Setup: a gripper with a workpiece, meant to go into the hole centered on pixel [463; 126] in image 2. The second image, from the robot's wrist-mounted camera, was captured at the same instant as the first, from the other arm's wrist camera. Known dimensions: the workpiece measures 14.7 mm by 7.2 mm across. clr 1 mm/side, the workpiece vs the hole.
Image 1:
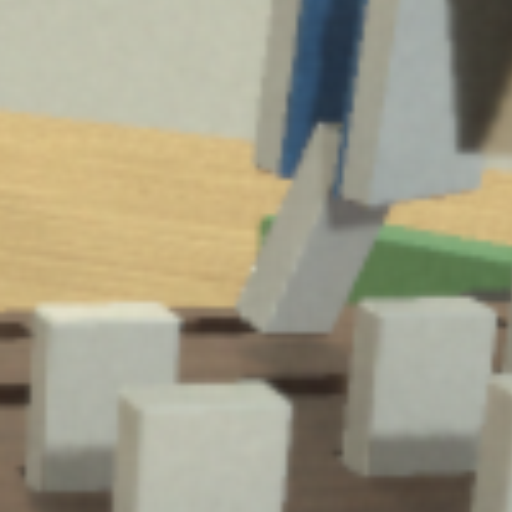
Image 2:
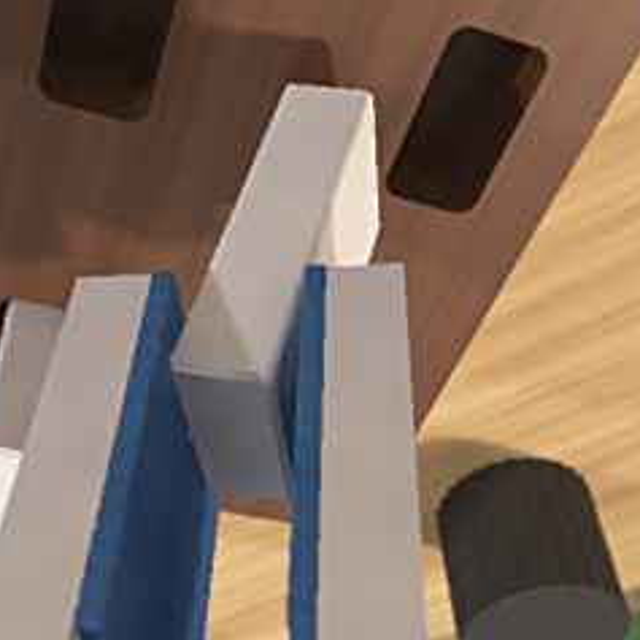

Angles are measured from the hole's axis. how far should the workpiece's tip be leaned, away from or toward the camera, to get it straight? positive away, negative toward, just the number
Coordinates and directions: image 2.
+5°
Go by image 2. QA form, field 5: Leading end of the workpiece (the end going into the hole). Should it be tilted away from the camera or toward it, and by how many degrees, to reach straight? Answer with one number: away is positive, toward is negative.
5°
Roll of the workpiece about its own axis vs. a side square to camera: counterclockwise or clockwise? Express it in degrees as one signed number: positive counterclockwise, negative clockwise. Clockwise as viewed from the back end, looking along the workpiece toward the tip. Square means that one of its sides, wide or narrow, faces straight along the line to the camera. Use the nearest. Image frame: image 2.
20
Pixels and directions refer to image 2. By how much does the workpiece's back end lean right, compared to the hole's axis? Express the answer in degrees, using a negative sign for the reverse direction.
-19
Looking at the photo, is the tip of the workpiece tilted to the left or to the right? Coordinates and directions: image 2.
To the right.
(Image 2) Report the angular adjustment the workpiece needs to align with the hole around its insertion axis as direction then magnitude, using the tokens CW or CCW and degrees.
CW 24
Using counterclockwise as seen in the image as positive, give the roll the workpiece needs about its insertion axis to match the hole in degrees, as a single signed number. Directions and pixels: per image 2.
-24
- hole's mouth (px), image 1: x=224, y=326
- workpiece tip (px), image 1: x=281, y=322
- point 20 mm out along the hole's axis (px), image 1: x=234, y=192
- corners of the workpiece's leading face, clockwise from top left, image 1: x=234, y=311, x=298, y=312, x=326, y=334, x=262, y=334
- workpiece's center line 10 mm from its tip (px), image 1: x=309, y=262
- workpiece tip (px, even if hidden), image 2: x=335, y=158
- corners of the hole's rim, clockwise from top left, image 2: x=456, y=20, x=556, y=53, x=469, y=217, x=378, y=192
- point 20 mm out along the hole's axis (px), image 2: x=506, y=266
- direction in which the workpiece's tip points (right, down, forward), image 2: [0.24, -0.79, 0.56]
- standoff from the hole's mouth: 3.1 mm
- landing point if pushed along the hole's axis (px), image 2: x=333, y=139
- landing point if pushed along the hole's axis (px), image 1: x=279, y=344
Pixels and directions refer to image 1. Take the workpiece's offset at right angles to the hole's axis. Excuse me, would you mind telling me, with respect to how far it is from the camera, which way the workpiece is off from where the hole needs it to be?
Too near the camera
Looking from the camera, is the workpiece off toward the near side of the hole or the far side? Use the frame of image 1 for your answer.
Near side
